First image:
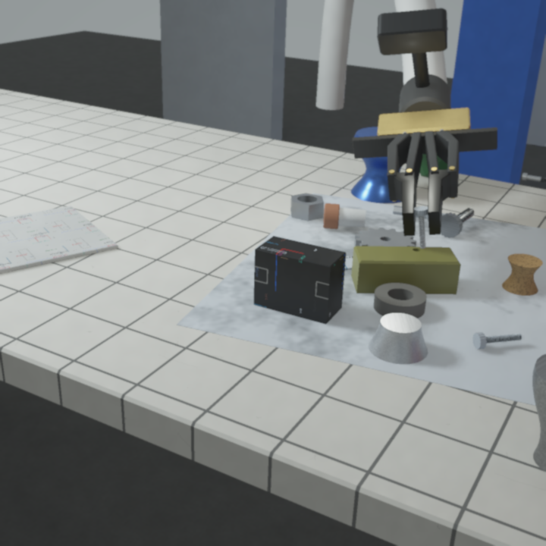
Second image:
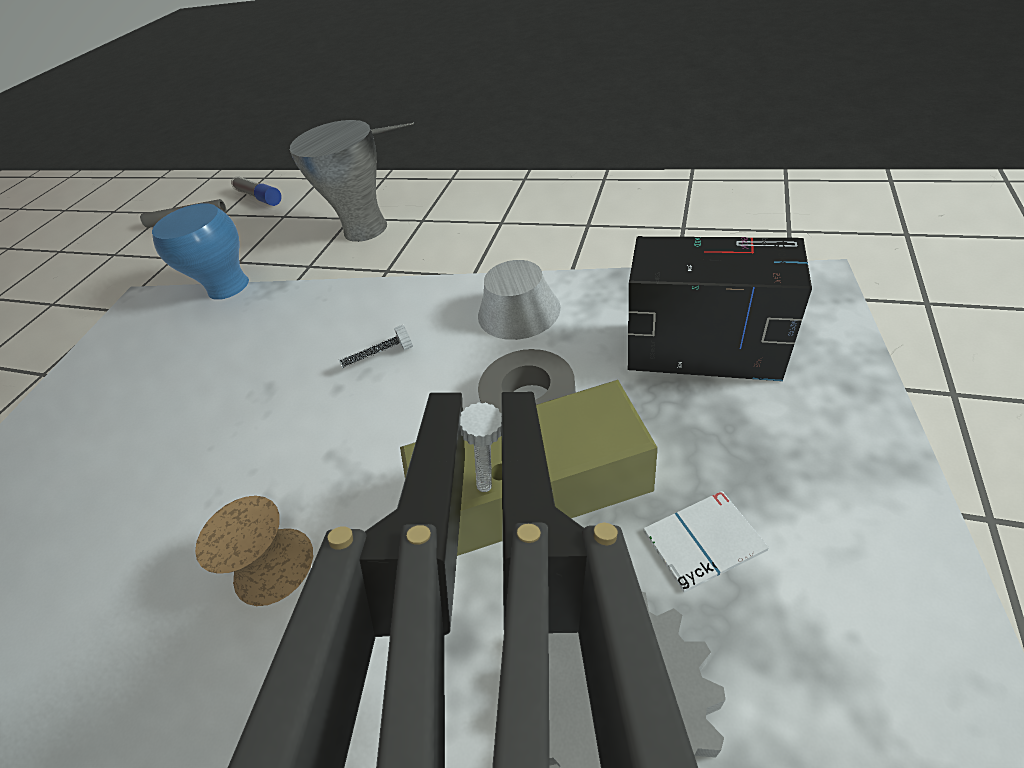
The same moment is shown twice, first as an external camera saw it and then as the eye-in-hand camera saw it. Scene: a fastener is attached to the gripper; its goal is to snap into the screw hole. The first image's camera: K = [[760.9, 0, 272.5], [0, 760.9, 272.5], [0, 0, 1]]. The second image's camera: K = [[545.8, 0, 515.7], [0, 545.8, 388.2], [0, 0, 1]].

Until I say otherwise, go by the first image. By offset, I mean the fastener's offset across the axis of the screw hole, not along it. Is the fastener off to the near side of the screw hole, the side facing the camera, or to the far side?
far
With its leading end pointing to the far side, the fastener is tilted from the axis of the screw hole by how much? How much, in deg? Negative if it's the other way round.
-1
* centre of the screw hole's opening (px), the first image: (416, 249)
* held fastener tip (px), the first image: (422, 247)
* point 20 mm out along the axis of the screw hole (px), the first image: (419, 227)
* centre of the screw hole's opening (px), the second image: (500, 471)
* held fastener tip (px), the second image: (484, 485)
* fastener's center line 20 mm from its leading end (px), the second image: (482, 450)
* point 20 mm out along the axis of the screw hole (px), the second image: (489, 435)
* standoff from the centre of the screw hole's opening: 1 mm
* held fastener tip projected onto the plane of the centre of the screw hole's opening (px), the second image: (484, 486)
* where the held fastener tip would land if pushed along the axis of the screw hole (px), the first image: (422, 248)
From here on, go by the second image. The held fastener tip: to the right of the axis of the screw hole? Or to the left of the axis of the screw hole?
left
